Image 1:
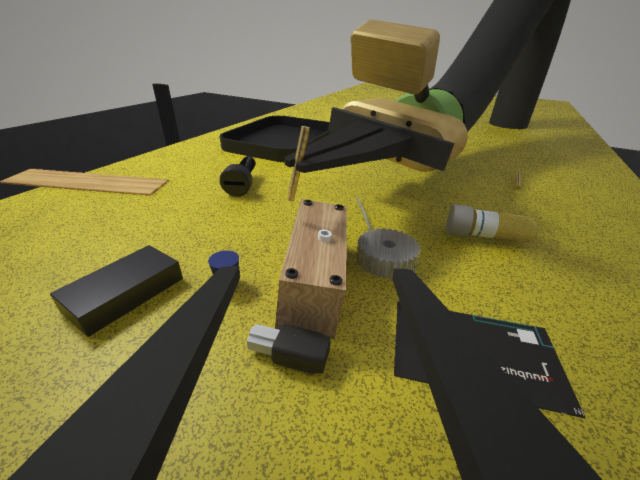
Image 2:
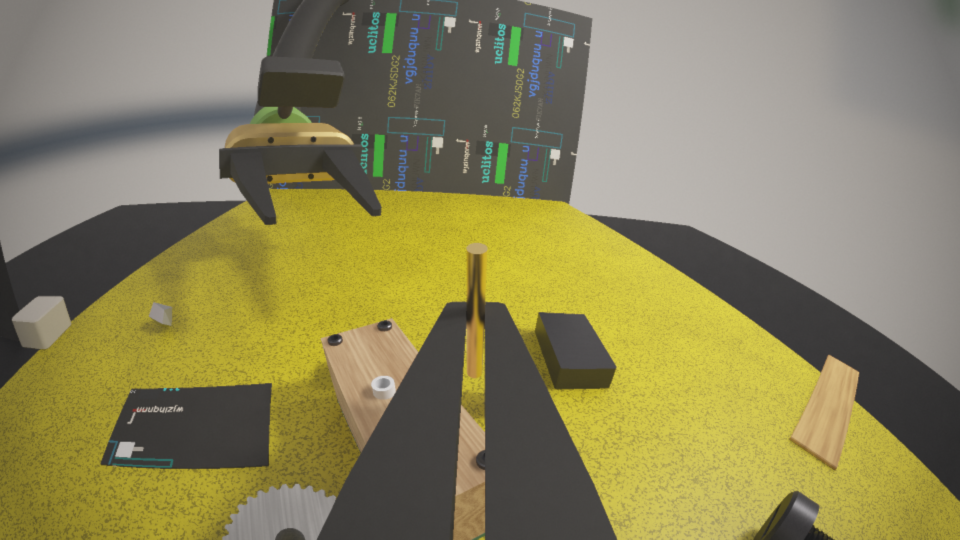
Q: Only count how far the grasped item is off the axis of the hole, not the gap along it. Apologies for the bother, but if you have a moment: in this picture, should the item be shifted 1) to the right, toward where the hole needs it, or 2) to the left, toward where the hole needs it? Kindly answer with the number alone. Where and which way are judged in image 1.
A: 1
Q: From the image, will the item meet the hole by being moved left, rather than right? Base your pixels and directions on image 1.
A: No
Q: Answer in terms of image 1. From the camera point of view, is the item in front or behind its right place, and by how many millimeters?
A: Behind, 20.1 mm
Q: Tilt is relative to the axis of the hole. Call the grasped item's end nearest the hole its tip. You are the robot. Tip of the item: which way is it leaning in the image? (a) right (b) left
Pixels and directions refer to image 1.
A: b
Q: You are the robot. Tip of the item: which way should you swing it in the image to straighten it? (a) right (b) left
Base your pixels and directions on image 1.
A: a
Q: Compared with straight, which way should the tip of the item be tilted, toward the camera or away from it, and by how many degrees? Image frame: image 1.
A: Away from the camera, 9.0°
